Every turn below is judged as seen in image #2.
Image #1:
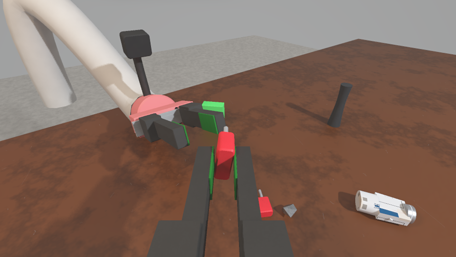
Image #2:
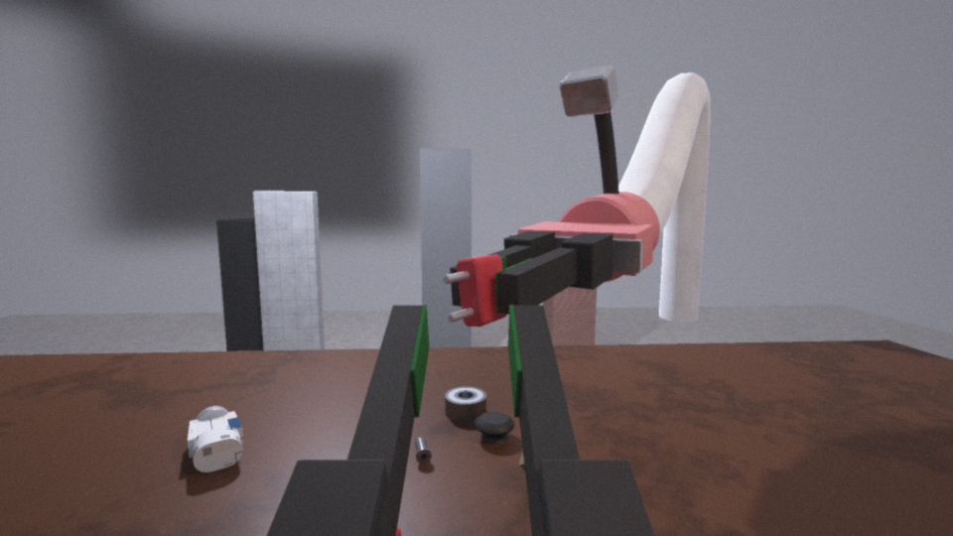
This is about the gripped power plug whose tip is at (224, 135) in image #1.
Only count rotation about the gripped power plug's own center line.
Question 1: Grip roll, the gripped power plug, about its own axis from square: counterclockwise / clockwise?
counterclockwise
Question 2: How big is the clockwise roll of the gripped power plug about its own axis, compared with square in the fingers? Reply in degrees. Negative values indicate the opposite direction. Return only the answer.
-8
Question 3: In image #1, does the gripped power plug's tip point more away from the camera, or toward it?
away
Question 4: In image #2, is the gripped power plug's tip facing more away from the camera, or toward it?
toward
